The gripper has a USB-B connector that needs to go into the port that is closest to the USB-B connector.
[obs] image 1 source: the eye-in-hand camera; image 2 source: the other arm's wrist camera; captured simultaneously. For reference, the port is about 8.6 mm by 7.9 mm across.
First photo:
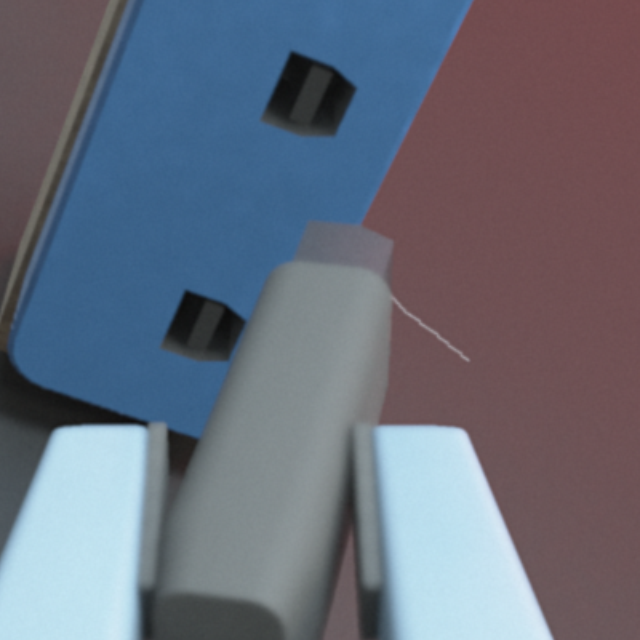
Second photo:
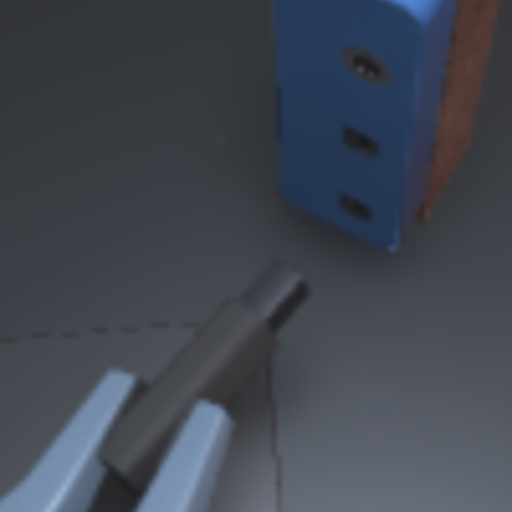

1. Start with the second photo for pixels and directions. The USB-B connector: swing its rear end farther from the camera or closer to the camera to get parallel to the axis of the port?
Closer

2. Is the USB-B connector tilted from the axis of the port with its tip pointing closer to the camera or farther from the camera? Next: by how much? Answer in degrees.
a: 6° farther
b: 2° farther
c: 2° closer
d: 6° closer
c

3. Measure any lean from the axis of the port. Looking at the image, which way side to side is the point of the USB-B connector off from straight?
Right

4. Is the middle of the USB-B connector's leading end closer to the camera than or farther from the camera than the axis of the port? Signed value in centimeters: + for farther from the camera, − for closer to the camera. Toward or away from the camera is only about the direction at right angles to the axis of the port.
-0.3

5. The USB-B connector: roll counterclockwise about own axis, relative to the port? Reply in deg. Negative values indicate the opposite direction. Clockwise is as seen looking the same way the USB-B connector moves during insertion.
22

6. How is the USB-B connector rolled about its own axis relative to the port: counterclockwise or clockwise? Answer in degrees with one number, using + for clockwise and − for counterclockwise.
-22
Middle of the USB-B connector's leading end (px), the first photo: [350, 265]
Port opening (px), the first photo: [310, 99]
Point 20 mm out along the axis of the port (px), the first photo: [309, 195]
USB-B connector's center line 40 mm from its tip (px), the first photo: [258, 543]
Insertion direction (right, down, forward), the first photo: [0.03, -0.57, 0.82]
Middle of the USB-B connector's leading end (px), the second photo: [293, 277]
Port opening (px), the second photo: [360, 143]
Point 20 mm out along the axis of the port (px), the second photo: [313, 220]
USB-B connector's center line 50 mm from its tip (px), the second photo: [124, 468]
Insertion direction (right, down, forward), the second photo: [0.49, -0.80, 0.34]
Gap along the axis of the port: 3.4 cm
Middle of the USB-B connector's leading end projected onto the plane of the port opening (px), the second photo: [373, 144]
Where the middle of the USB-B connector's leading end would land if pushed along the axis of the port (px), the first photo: [346, 92]
